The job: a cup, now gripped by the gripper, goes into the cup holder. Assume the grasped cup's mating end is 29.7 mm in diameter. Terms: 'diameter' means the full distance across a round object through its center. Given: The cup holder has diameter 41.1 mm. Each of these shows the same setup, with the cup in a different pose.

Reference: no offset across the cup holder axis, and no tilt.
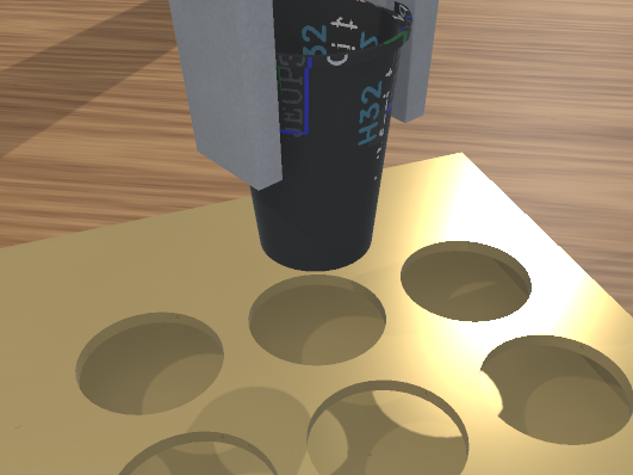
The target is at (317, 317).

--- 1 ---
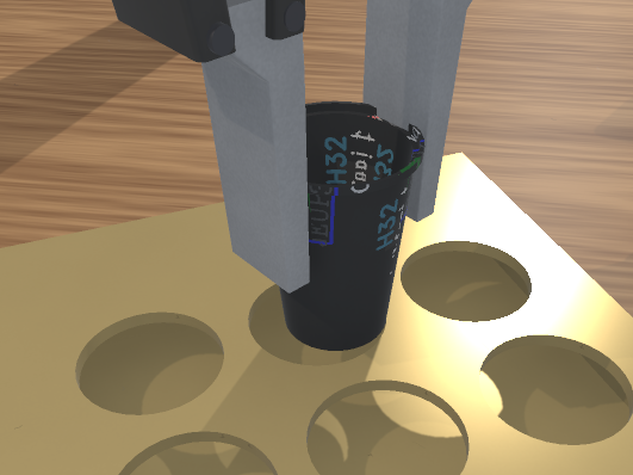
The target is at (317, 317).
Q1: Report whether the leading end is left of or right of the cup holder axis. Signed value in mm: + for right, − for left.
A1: 5.4
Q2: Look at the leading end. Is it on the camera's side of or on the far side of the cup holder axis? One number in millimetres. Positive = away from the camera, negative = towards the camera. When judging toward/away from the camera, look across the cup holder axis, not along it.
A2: -1.6
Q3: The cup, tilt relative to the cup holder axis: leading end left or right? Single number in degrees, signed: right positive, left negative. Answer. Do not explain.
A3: 0
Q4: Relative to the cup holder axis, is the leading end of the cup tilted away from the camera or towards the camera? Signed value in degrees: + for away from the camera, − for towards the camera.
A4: 0
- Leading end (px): (335, 316)
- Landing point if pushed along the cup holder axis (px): (335, 320)

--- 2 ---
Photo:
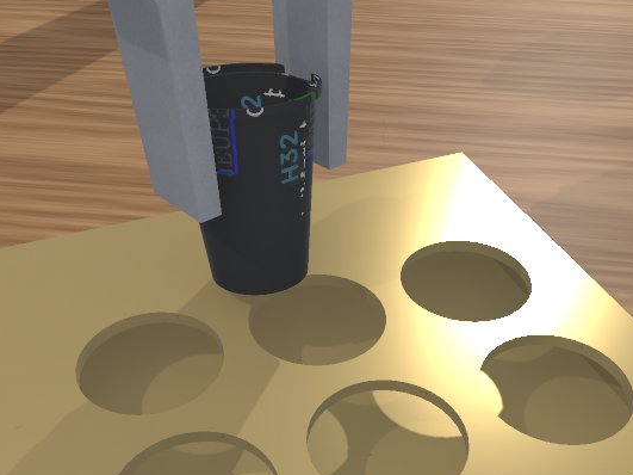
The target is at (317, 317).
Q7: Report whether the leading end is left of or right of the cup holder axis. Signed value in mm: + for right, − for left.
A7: -16.5
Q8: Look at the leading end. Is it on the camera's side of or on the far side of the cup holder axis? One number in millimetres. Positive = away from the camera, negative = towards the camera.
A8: 18.8
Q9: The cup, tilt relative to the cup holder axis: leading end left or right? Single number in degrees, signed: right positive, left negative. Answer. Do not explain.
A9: 1
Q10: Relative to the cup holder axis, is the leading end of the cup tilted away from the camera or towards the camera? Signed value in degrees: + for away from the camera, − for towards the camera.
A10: -8
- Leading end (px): (260, 269)
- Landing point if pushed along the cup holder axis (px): (261, 280)

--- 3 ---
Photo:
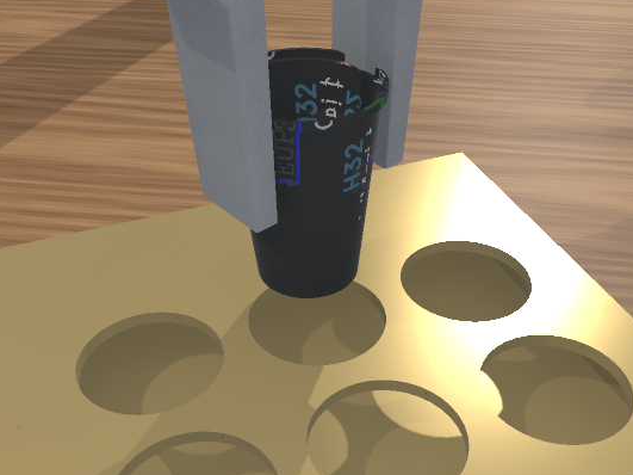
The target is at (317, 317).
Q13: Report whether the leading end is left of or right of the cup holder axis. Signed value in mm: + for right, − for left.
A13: -2.4
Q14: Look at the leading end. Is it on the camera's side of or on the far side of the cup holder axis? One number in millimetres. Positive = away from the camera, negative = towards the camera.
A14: 12.1
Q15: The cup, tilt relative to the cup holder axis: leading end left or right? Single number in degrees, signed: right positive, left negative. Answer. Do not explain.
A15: 0
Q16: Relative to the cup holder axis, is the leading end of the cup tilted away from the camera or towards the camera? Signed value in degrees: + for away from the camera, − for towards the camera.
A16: 0
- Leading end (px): (308, 266)
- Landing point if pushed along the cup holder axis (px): (308, 291)
